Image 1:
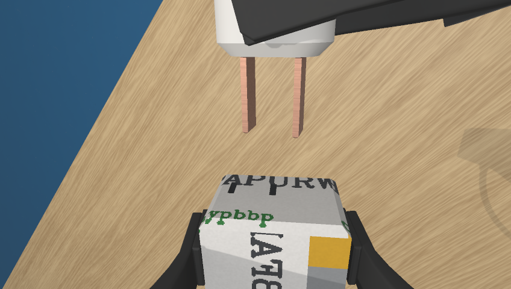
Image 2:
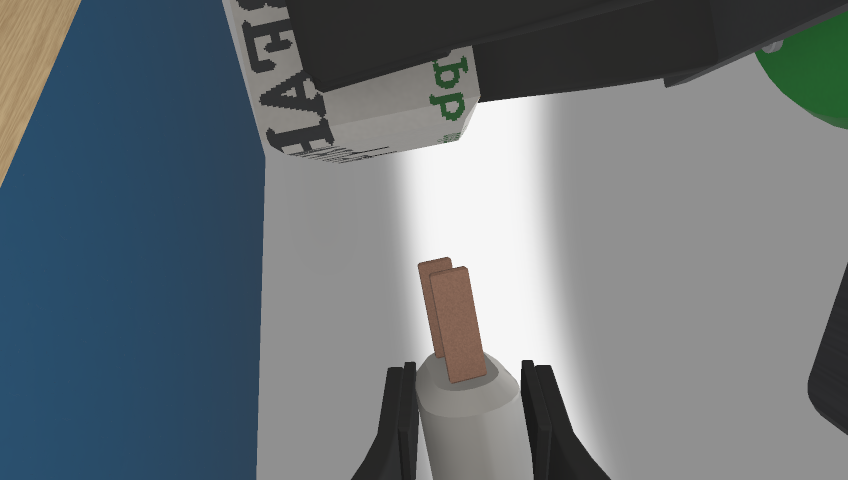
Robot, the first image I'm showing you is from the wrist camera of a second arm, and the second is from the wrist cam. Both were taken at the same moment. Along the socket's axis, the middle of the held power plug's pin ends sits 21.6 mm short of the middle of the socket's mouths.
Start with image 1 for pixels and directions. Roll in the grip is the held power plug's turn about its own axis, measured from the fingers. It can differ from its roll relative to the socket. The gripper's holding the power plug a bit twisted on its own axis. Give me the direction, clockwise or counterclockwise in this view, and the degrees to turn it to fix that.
Counterclockwise, 12°
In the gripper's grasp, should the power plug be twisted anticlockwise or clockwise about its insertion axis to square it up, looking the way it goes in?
Anticlockwise
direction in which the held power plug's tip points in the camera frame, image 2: [-0.19, -0.98, -0.11]
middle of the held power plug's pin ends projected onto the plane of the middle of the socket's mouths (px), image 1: (272, 204)
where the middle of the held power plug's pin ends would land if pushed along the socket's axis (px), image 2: (416, 141)
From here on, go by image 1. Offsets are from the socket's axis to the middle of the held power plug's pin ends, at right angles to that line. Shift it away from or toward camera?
Away
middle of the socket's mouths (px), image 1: (252, 188)
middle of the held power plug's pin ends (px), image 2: (440, 264)
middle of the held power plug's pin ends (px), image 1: (273, 132)
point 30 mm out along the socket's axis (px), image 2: (406, 308)
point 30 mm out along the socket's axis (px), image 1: (250, 92)
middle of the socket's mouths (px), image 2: (375, 152)
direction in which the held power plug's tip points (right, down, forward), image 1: [0.02, 0.93, 0.37]
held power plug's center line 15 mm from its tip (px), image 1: (273, 71)
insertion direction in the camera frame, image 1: [0.02, 0.93, 0.37]
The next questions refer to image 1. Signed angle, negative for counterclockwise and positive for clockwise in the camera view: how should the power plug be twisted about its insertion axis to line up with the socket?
-12°
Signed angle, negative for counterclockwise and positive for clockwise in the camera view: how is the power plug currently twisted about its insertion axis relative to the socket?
12°
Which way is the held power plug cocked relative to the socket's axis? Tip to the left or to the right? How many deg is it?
0°
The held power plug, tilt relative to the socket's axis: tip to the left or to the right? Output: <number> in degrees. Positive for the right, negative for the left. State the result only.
0
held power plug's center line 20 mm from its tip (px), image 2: (460, 372)
